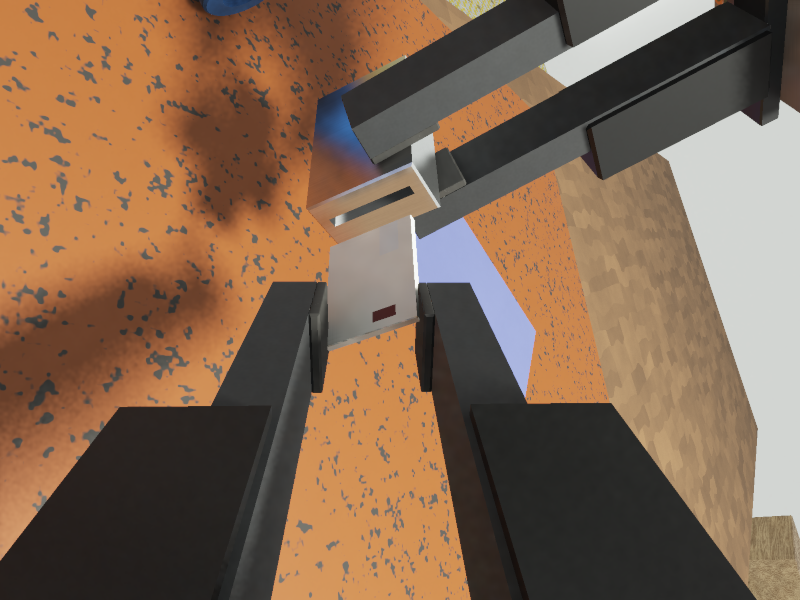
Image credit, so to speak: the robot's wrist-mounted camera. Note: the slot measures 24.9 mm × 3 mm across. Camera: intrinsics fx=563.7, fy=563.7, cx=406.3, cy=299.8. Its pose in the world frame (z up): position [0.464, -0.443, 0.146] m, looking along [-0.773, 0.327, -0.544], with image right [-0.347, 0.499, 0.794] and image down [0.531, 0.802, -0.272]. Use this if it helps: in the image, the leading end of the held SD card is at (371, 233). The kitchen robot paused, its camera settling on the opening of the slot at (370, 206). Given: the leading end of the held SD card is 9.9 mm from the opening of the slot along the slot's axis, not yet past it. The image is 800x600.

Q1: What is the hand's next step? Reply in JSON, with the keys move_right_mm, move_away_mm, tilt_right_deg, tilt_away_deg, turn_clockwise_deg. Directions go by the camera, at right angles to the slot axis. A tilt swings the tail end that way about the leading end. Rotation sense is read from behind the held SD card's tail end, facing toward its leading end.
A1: {"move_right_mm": -0.1, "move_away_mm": -0.1, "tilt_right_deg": 0, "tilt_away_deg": 0, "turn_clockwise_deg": 0}
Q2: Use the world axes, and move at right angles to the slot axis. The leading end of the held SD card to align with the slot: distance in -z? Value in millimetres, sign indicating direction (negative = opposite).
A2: 0
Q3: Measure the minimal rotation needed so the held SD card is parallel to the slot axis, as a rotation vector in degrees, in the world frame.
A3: [0, 0, 0]
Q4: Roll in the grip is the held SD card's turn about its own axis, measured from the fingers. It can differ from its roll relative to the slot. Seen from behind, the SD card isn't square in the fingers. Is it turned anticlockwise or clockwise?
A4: anticlockwise
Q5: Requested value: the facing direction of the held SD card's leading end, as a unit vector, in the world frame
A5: [-0.88, -0.45, -0.15]
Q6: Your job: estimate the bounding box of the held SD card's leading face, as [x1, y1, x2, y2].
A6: [330, 213, 414, 251]
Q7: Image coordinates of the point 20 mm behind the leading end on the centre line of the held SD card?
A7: (371, 293)
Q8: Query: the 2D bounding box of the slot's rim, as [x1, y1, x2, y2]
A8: [329, 185, 414, 226]
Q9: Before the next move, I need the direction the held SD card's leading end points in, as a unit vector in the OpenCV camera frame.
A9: [-0.04, -0.79, 0.61]
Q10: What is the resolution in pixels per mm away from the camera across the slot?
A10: 2.8
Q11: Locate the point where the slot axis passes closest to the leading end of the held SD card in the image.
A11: (370, 232)
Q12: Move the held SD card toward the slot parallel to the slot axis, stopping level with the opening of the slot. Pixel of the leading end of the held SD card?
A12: (371, 207)
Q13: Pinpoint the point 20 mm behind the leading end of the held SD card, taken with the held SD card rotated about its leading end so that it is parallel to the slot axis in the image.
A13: (370, 293)
